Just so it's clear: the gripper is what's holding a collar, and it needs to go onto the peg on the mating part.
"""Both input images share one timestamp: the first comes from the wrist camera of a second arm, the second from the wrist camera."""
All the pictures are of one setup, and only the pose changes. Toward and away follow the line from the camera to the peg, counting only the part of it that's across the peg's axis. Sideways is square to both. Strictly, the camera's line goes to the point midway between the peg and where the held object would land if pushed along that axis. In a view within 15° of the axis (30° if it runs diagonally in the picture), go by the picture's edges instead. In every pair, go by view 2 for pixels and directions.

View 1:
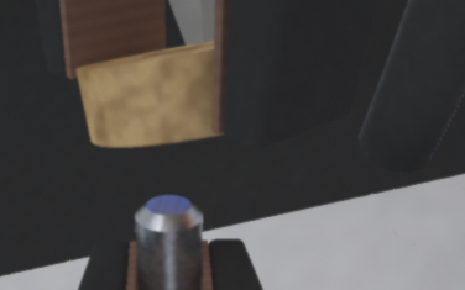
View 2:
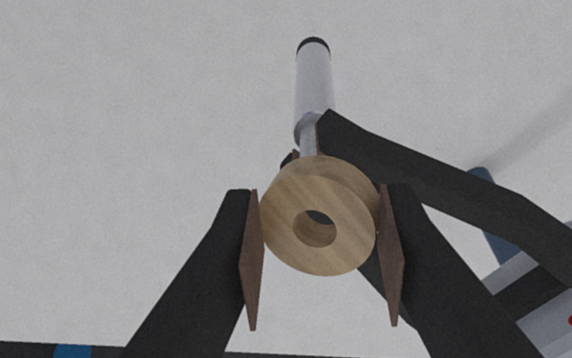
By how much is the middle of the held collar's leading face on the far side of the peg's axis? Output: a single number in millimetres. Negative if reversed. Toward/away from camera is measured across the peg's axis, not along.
-3.4
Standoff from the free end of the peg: 14.2 mm

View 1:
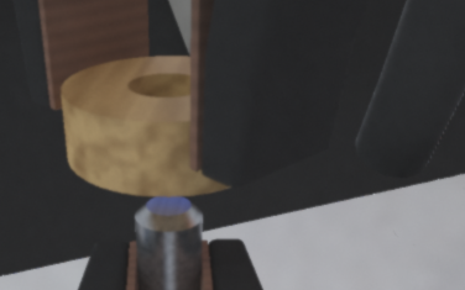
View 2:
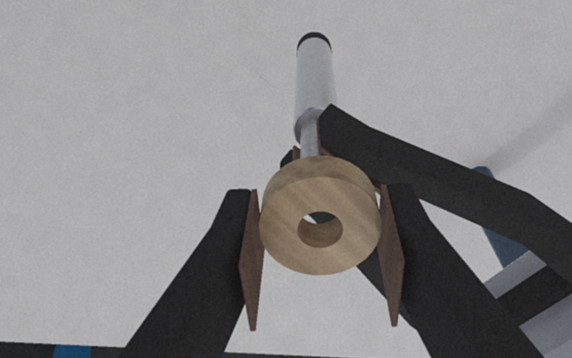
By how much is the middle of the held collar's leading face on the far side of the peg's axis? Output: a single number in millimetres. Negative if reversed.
0.0
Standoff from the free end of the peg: 9.5 mm

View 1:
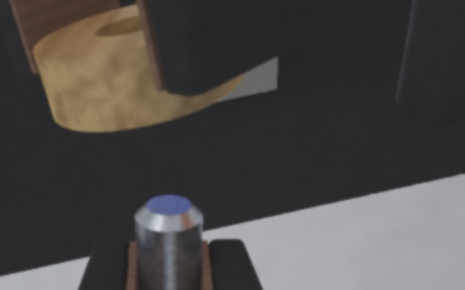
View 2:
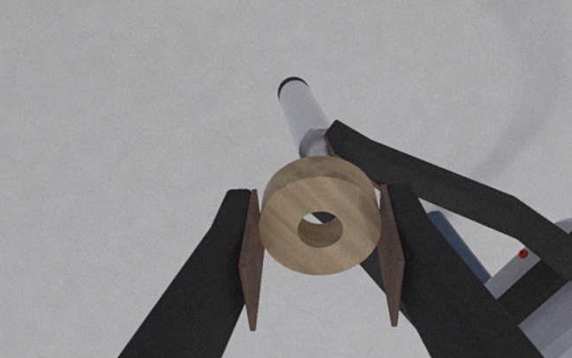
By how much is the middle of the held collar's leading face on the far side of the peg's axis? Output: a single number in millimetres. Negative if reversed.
-6.0
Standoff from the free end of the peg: 16.7 mm

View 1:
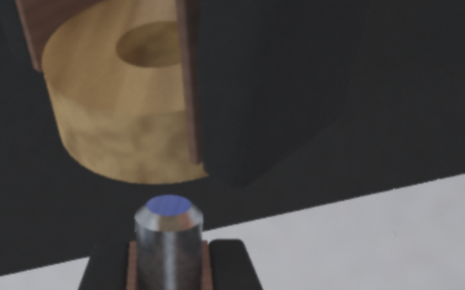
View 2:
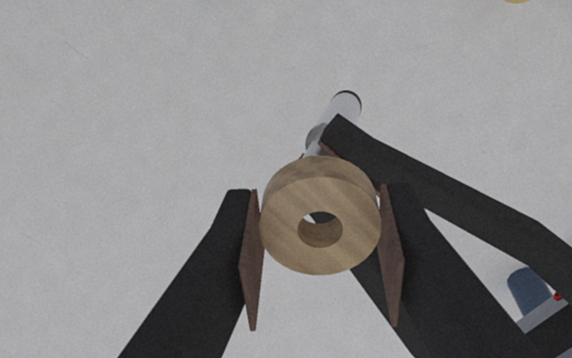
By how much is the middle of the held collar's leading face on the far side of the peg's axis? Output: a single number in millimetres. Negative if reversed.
1.8
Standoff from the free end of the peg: 18.3 mm
